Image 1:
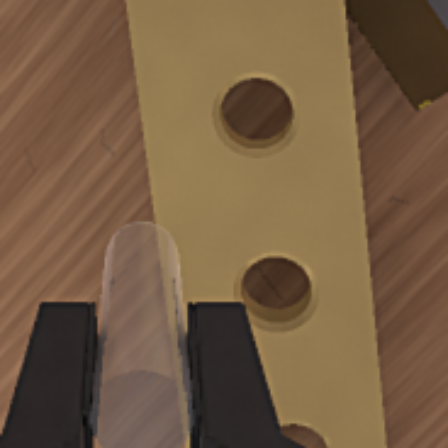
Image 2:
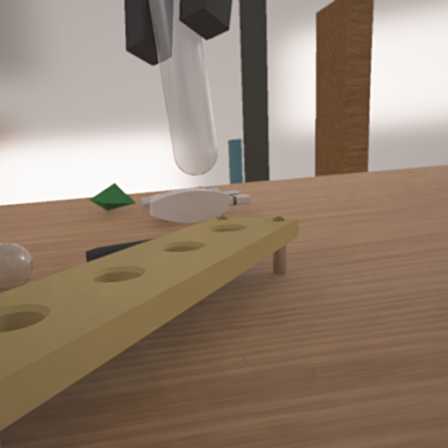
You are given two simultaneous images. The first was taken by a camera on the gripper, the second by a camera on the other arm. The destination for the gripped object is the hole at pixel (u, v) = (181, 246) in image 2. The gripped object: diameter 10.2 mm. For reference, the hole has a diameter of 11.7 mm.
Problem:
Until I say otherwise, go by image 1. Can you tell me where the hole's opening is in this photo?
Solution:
(276, 292)
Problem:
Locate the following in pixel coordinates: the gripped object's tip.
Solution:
(142, 244)
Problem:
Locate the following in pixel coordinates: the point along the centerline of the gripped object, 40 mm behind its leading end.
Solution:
(142, 391)
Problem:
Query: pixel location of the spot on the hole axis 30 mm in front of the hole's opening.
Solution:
(275, 381)
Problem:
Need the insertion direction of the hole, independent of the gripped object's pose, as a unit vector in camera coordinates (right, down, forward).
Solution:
[0.14, -0.19, 0.97]
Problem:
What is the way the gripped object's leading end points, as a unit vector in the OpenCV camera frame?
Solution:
[0.00, -0.21, 0.98]
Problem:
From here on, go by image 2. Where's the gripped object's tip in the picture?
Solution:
(198, 175)
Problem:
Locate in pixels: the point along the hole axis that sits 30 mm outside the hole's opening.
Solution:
(174, 142)
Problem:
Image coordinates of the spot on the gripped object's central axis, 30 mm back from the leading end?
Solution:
(178, 39)
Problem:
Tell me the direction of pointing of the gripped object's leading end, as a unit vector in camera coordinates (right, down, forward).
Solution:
[0.16, 0.98, 0.12]
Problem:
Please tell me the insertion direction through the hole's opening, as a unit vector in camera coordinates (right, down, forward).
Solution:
[0.08, 0.97, 0.23]
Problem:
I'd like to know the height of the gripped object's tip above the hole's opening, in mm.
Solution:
22 mm
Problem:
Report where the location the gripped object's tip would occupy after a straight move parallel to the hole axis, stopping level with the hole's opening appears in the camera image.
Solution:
(203, 266)
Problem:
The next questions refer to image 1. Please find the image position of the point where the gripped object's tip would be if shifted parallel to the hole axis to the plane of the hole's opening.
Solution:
(160, 198)
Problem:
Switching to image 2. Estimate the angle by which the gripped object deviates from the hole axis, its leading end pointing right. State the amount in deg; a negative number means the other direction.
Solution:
5
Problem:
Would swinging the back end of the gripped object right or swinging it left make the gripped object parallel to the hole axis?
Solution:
Right
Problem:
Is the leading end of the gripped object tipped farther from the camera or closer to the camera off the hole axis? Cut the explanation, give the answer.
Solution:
Closer
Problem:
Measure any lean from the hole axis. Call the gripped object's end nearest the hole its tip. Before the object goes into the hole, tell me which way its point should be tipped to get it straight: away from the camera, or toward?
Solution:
Away
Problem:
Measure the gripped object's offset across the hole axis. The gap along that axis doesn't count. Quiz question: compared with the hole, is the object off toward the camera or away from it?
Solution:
Toward it
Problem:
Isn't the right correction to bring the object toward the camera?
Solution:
No
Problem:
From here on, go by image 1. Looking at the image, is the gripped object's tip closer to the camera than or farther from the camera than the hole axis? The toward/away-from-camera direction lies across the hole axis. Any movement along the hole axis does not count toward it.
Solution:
Closer
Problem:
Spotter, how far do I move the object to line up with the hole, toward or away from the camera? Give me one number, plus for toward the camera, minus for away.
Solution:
-12 mm
